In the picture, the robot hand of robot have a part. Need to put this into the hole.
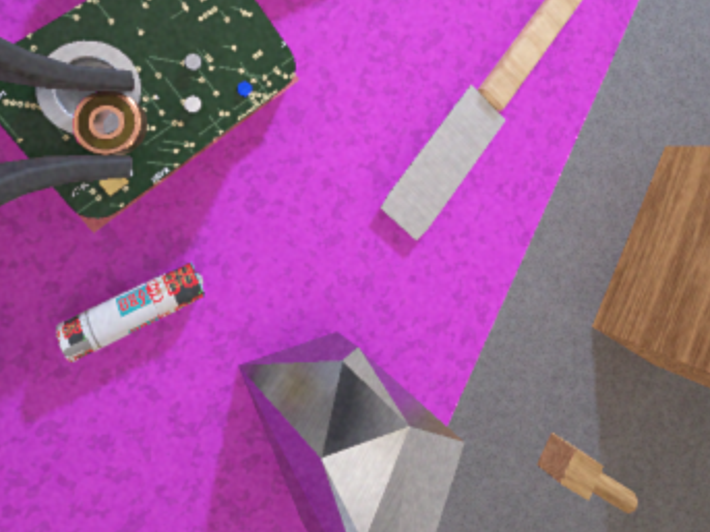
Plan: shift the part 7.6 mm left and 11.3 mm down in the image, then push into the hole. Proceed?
Not yet. That move goes the wrong way. Swing the part's rear end 14 degrees right and 3 degrees down in the image, pivoting on its bottom. Shift the part 7.6 mm left and 11.3 mm up in the image. Then slide it straight in.
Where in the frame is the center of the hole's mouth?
[89, 88]
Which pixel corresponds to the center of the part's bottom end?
[115, 125]
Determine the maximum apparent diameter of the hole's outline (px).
69 px
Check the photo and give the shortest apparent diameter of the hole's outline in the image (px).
62 px
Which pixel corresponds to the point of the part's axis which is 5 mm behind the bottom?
[110, 123]
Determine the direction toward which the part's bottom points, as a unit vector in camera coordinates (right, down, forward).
[-0.12, 0.09, 0.99]
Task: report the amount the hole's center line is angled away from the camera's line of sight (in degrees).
7 degrees
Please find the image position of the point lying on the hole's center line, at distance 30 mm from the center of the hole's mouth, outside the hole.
[80, 76]
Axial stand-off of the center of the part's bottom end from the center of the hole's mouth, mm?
Can't tell exactly when looking along the axis: about 0 to 9 mm. A side view would help.
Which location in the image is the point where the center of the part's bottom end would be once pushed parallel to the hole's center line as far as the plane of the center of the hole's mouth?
[116, 125]
